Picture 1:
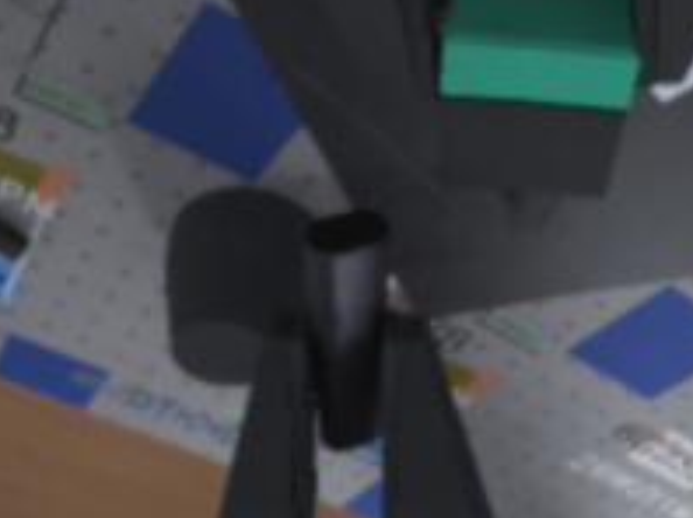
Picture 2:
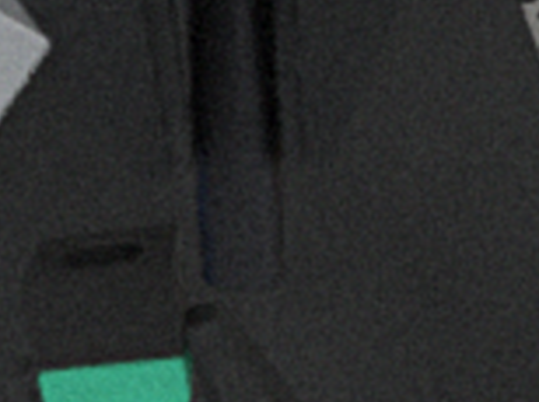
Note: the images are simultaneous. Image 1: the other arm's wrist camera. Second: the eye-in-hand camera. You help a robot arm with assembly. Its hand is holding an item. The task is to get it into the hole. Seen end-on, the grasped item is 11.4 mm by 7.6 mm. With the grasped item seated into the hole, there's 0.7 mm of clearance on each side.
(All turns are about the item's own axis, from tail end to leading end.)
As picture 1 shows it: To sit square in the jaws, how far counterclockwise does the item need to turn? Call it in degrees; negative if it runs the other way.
-22
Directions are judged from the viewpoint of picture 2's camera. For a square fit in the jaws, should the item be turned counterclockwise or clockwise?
Counterclockwise
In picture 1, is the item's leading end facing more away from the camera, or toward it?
Toward
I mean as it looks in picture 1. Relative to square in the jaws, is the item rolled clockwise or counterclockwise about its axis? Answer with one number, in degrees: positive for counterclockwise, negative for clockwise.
22
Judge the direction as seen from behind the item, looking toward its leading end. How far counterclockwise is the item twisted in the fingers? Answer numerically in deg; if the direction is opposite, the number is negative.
-22
